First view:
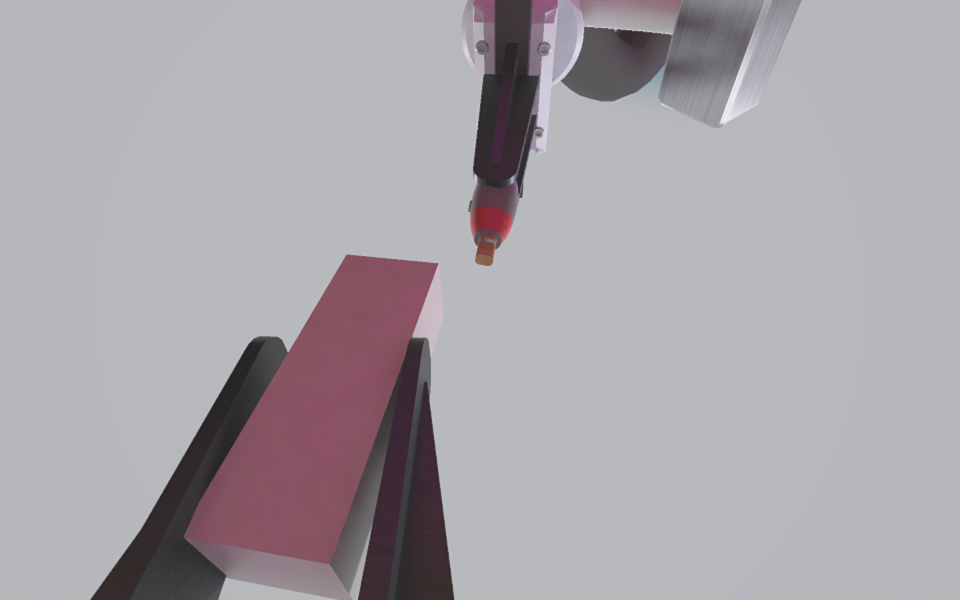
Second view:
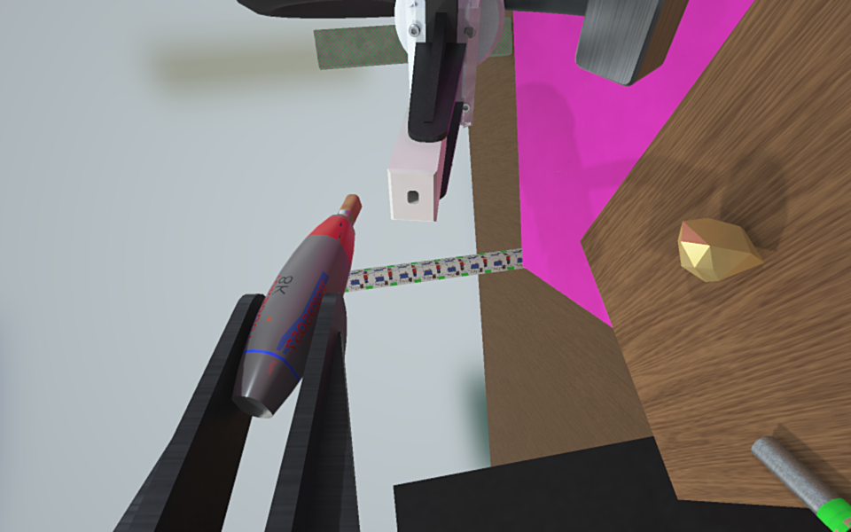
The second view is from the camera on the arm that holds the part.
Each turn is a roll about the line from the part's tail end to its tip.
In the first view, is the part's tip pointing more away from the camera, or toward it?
Toward
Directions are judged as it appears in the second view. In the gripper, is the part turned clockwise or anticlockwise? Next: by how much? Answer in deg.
Anticlockwise, 10.1 degrees
